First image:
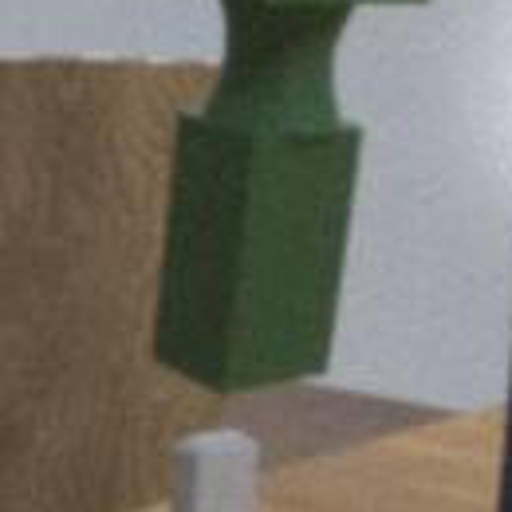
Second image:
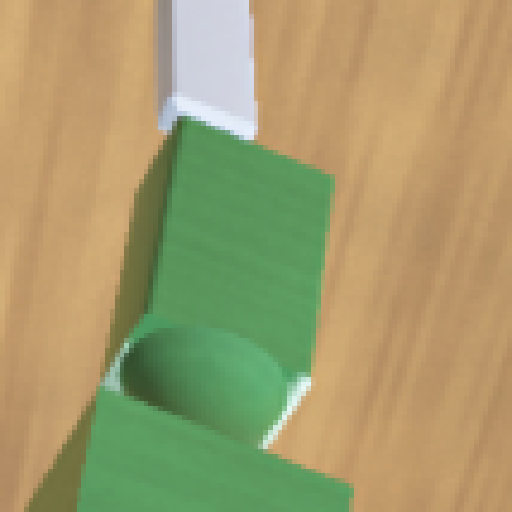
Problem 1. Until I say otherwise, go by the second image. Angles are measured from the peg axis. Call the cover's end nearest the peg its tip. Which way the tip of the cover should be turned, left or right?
It should be turned to the left.
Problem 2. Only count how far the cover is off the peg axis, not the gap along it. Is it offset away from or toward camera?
Away
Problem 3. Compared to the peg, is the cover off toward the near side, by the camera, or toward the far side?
Toward the far side, 1.0 mm.
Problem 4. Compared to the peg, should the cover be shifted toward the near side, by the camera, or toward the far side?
Toward the near side, 1.0 mm.
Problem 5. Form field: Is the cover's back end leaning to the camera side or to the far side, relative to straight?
The back end leans 6° to the far side.
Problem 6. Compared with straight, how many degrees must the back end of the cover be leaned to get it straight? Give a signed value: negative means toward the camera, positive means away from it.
-6°
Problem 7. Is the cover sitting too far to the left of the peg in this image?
No
